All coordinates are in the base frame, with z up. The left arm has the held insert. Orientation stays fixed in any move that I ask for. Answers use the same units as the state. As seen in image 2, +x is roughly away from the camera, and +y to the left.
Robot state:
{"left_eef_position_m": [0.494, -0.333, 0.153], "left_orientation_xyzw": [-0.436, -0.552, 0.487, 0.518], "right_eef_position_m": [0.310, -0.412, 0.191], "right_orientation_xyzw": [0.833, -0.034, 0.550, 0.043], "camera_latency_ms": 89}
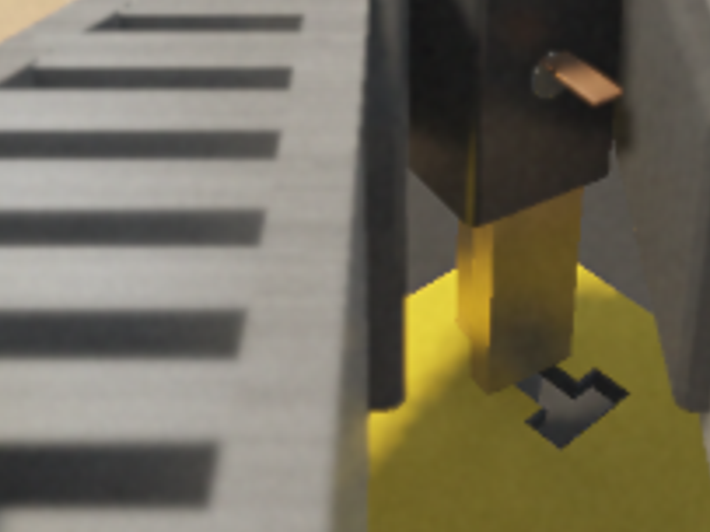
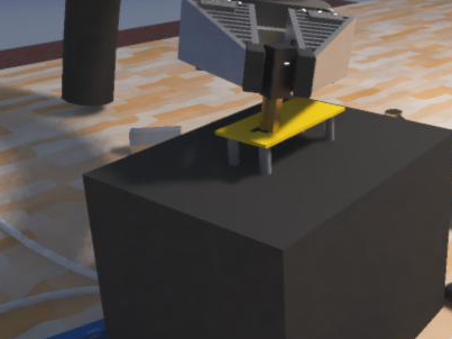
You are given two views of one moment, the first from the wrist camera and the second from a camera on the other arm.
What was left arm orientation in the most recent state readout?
[-0.436, -0.552, 0.487, 0.518]
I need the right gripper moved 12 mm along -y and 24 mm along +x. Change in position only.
[0.024, -0.012, 0.000]
